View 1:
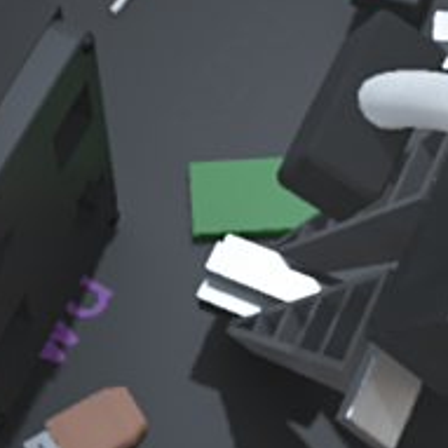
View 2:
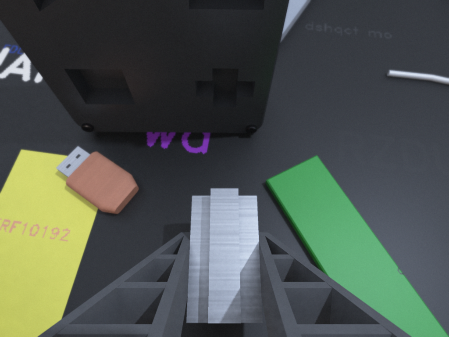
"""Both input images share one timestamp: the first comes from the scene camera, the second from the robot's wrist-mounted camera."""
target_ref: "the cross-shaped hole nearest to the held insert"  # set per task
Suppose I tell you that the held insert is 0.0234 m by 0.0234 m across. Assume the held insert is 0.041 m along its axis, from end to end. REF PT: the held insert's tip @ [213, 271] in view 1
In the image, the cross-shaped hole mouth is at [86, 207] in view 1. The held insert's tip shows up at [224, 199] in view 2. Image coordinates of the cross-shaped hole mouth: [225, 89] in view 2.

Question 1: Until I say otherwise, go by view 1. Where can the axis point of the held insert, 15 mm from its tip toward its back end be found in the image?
[256, 289]
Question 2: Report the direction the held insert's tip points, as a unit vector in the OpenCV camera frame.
[-0.91, -0.33, 0.25]
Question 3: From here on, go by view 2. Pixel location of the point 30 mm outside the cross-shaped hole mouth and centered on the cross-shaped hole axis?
[224, 153]
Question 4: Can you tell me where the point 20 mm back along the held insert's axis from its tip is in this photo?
[224, 254]
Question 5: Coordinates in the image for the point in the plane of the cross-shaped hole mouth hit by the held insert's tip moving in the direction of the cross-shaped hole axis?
[224, 102]
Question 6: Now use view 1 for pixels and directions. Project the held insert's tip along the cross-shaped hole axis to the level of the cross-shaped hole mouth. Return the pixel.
[89, 221]
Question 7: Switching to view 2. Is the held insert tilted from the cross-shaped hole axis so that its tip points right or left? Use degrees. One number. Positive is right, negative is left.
0
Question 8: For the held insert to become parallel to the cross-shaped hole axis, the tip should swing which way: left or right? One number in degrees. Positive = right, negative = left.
0
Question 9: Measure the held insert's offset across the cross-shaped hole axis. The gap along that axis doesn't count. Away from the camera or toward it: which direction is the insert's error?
Away from the camera.
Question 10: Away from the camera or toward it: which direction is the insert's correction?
Toward the camera.
